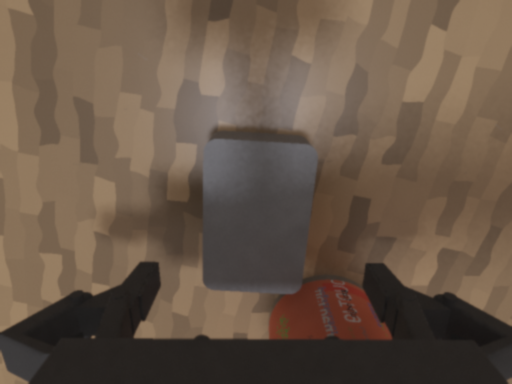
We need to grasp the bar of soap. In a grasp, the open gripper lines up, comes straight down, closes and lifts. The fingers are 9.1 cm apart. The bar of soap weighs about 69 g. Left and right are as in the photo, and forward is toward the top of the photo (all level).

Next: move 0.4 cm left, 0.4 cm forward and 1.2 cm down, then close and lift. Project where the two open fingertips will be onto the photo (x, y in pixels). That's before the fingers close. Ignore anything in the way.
(158, 251) and (348, 253)

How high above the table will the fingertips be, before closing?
2.4 cm

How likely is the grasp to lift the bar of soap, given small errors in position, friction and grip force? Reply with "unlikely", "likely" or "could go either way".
could go either way

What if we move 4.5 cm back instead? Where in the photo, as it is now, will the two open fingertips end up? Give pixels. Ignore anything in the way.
(169, 352) and (353, 353)
